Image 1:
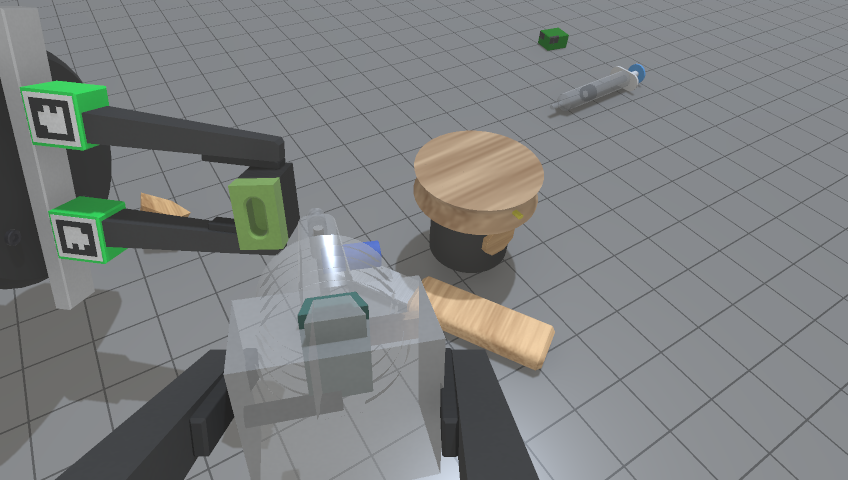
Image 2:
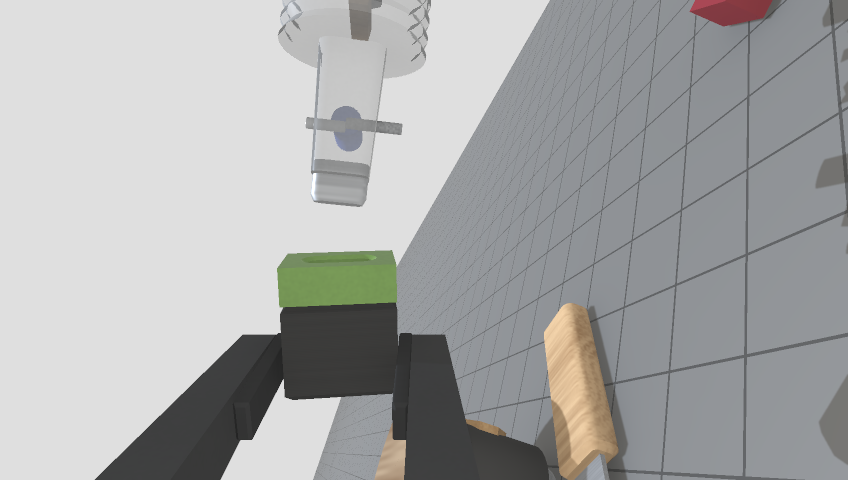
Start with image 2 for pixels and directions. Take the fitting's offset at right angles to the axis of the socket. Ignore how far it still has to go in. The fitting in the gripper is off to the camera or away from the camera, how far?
Away from the camera, 19.0 mm.

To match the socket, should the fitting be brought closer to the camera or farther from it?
Closer

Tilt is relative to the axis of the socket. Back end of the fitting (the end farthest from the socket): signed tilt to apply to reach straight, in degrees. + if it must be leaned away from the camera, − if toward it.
-13.9°

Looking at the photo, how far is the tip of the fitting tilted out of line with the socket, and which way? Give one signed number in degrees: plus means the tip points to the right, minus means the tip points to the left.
-7.8°

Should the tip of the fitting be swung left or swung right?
It should be swung right.
